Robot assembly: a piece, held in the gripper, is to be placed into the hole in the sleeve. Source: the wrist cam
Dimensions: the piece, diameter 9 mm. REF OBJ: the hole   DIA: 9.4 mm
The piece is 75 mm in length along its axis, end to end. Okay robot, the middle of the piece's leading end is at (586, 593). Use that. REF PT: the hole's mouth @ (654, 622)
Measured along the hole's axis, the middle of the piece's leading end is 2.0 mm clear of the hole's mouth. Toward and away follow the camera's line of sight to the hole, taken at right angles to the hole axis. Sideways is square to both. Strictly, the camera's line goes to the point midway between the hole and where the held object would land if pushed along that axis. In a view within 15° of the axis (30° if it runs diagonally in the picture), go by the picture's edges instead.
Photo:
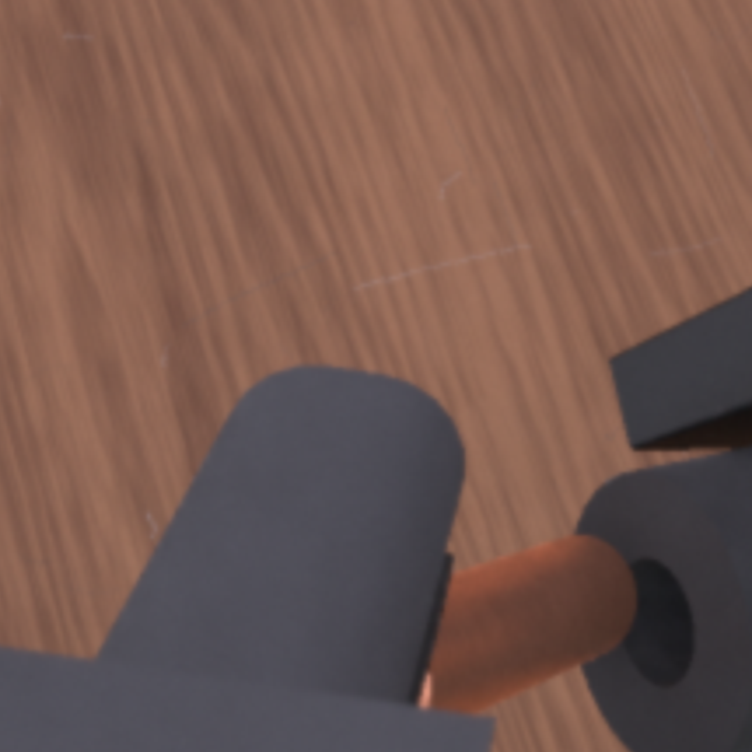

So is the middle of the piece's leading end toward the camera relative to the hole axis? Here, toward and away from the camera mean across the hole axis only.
no
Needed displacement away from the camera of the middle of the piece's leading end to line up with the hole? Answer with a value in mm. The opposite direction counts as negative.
-5
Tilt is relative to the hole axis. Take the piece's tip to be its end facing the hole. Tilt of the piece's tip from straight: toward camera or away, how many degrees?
Away, 30°
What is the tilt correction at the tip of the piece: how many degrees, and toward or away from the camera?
30° toward the camera
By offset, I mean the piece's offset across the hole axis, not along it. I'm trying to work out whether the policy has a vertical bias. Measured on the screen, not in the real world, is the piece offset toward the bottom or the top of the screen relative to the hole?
Top
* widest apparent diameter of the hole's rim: 131 px
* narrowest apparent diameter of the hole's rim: 74 px
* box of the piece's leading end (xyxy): [543, 545, 629, 642]
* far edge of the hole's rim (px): (619, 630)
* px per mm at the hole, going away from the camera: 7.9
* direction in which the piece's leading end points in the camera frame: [0.36, 0.11, 0.93]
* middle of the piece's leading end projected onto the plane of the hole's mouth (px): (607, 588)
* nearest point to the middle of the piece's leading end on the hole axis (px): (633, 627)
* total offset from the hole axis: 6 mm
